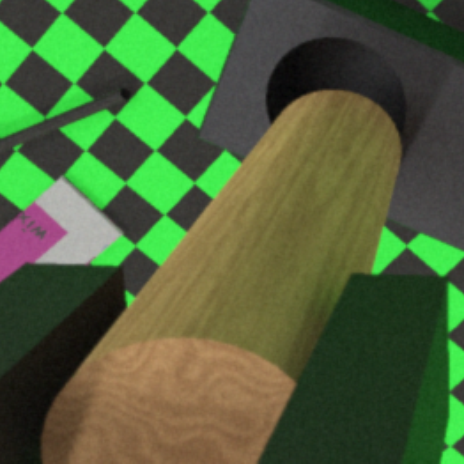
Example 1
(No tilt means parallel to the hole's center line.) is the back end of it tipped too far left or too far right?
right

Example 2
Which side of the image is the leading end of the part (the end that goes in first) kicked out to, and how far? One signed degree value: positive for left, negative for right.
6.5°

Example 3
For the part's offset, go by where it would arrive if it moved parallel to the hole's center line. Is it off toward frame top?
No

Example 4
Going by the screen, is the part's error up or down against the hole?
The error is down on the screen.
